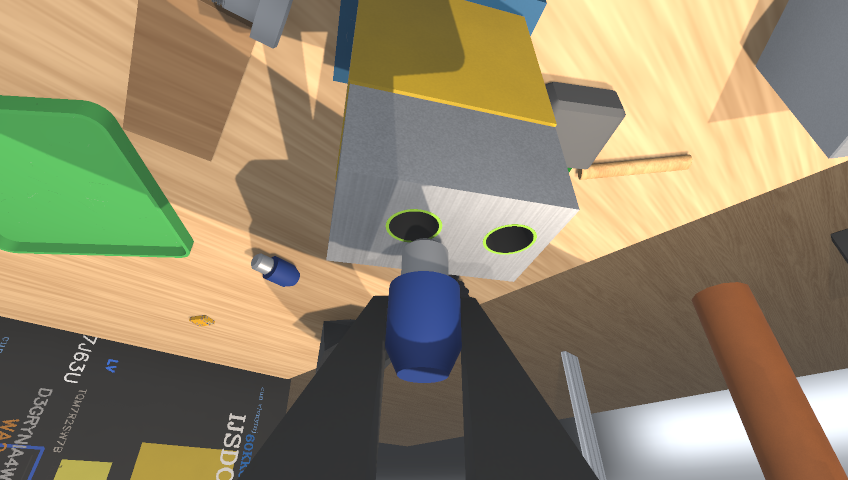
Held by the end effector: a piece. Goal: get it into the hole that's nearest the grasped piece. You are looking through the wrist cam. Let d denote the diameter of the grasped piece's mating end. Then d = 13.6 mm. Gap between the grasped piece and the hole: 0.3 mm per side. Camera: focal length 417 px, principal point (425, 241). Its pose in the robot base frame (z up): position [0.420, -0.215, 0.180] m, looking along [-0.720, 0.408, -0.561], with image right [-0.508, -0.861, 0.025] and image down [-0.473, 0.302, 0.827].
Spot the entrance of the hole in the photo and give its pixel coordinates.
(414, 226)
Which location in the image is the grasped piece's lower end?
(425, 247)
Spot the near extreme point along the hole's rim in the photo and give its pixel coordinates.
(413, 211)
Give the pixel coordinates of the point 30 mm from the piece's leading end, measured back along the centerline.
(423, 344)
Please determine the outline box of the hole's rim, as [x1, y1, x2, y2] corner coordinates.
[389, 211, 438, 240]
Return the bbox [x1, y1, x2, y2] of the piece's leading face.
[409, 238, 441, 255]
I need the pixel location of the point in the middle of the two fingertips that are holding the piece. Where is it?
(424, 301)
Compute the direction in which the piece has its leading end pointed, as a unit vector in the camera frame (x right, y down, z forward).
[0.02, -0.82, 0.57]
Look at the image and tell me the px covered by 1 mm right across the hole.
3.5
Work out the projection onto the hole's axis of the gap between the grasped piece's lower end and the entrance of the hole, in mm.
1.3 mm
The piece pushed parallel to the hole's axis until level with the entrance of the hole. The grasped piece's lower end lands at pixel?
(425, 243)
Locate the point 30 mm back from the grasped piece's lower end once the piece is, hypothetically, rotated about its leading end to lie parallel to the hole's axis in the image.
(428, 344)
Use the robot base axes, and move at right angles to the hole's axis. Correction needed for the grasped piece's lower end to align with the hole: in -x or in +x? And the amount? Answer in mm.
+x, 9.1 mm
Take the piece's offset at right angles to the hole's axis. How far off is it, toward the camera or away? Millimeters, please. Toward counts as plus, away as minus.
-8.7 mm
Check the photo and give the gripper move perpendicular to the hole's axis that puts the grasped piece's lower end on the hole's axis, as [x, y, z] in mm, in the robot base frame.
[9.1, -1.7, 0.0]
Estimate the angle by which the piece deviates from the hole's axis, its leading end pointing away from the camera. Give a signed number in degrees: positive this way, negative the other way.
1
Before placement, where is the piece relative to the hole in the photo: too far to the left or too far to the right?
It's too far to the right.
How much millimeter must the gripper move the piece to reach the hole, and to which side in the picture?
3.2 mm to the left
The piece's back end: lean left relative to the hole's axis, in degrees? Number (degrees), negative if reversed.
2
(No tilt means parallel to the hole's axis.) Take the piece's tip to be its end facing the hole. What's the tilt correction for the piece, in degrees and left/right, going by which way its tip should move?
2° left
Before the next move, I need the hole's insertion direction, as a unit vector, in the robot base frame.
[0.00, 0.00, -1.00]
